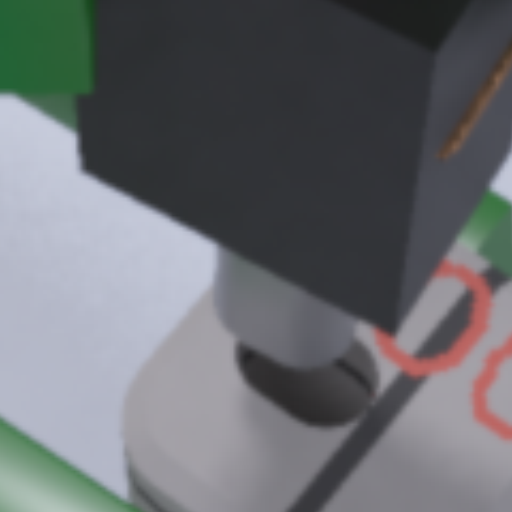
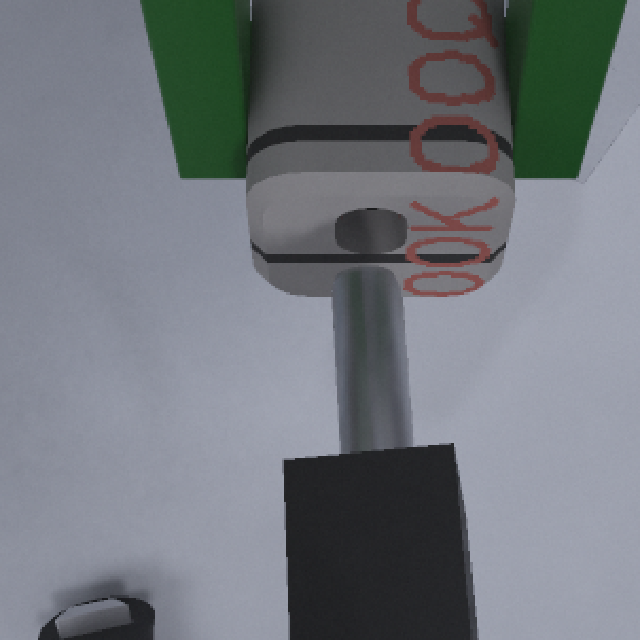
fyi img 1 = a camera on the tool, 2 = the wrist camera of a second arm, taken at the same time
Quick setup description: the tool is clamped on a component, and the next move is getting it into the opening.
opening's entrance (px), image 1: [306, 365]
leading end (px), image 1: [284, 317]
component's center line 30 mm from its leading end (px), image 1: [304, 61]
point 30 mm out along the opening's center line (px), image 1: [316, 149]
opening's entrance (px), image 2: [371, 231]
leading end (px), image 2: [366, 285]
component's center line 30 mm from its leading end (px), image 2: [389, 613]
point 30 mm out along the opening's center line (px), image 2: [373, 545]
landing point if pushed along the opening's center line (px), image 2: [366, 224]
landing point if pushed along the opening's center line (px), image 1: [283, 357]
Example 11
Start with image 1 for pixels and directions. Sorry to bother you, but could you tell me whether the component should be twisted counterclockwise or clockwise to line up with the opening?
Clockwise
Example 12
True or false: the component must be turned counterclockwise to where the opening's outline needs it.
False
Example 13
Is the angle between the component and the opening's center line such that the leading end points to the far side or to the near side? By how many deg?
near side, 3 degrees
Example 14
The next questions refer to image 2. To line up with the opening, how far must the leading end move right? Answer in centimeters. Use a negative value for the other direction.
0.05
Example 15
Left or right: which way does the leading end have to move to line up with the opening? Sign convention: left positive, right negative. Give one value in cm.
-0.05
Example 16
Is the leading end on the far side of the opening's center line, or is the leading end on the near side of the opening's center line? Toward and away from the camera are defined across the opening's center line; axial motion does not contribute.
near side
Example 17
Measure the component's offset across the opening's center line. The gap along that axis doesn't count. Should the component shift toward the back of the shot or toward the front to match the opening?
Toward the back
